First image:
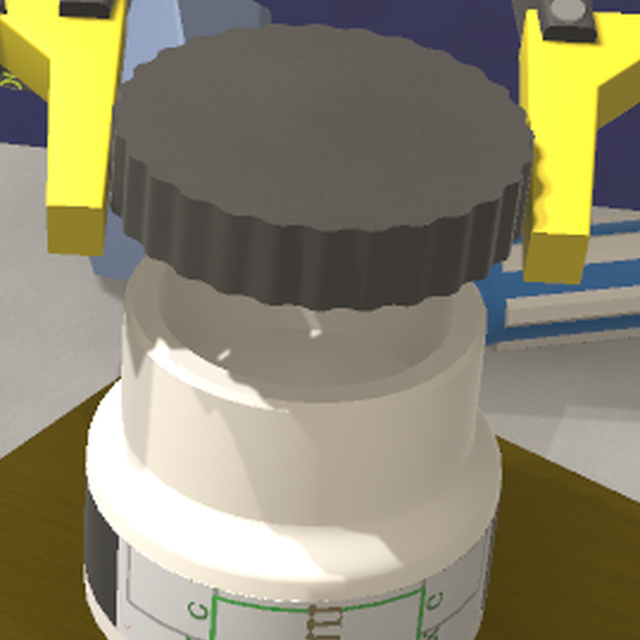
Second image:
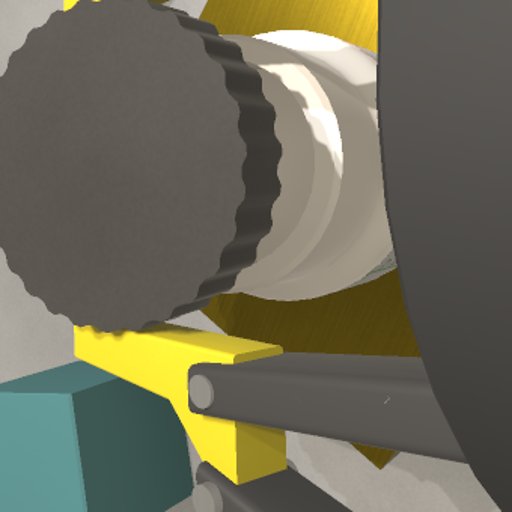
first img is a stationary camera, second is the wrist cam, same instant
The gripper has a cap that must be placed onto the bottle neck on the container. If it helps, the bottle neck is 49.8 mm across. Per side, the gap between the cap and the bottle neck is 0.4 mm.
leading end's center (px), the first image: (314, 198)
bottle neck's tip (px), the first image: (305, 300)
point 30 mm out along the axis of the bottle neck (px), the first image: (319, 112)
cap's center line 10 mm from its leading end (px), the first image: (321, 132)
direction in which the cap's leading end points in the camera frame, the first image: [-0.03, 0.82, 0.57]
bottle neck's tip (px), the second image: (212, 164)
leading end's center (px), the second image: (135, 165)
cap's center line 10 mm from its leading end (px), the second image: (100, 165)
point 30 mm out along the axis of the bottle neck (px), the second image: (115, 162)
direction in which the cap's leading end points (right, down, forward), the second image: [0.64, -0.05, 0.76]
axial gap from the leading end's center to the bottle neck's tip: 19.2 mm
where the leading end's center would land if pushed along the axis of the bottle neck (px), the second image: (193, 166)
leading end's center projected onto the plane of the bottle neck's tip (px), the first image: (305, 317)
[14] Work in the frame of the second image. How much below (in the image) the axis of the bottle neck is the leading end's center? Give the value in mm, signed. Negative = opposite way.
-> 0.4
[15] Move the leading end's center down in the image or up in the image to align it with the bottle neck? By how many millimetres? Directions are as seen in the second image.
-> 0.4 mm up
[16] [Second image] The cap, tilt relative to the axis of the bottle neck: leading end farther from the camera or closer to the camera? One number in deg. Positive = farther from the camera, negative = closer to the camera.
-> 1
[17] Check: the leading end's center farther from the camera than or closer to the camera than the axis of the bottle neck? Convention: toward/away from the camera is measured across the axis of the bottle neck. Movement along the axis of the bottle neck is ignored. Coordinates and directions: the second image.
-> farther
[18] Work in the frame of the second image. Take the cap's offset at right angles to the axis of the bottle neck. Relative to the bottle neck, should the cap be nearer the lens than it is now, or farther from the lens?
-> Nearer
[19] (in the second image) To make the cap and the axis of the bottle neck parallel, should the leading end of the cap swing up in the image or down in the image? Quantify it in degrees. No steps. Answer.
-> 1° down
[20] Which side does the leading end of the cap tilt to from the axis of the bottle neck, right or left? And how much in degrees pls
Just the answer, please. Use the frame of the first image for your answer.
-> 1° left
